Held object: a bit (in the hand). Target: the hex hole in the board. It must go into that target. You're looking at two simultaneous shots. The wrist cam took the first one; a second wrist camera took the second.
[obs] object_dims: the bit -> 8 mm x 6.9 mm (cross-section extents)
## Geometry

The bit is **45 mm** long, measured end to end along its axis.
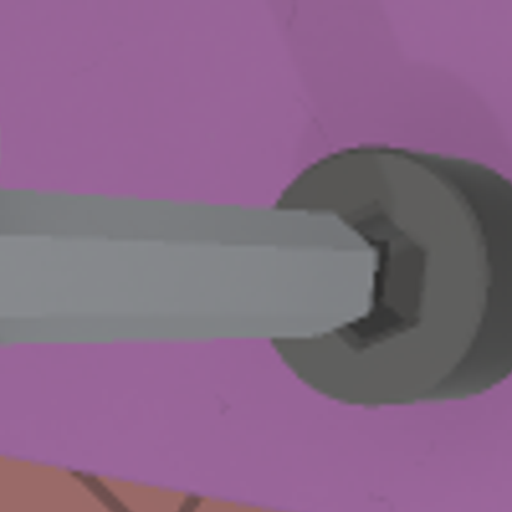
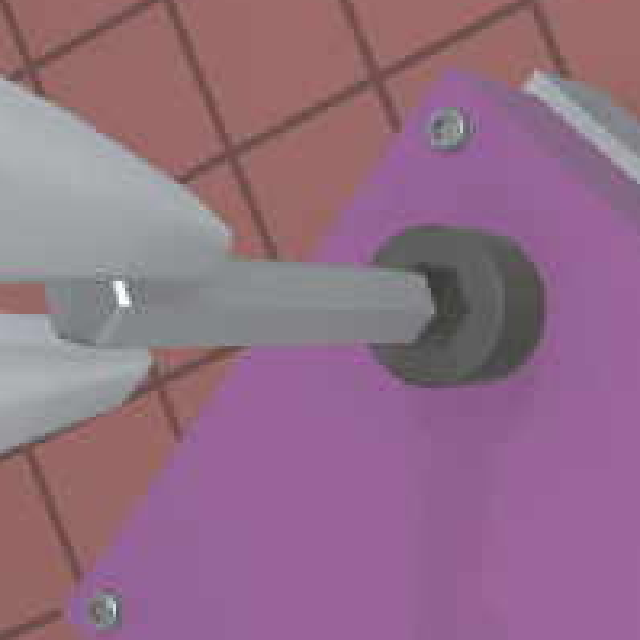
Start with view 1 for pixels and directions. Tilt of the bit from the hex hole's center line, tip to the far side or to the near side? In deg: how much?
0°

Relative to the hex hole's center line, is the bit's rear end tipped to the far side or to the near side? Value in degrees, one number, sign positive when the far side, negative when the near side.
0
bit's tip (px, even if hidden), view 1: (329, 274)
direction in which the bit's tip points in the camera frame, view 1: [0.31, 0.00, 0.95]
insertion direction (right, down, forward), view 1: [0.30, 0.00, 0.95]
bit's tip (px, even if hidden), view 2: (404, 305)
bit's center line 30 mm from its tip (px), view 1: (33, 267)
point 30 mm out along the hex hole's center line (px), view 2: (251, 301)
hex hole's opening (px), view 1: (366, 276)
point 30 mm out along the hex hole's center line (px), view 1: (94, 266)
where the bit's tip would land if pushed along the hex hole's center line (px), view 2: (428, 305)
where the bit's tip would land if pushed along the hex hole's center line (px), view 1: (366, 276)
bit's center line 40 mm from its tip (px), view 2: (133, 298)
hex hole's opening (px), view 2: (428, 305)
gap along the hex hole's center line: 5 mm
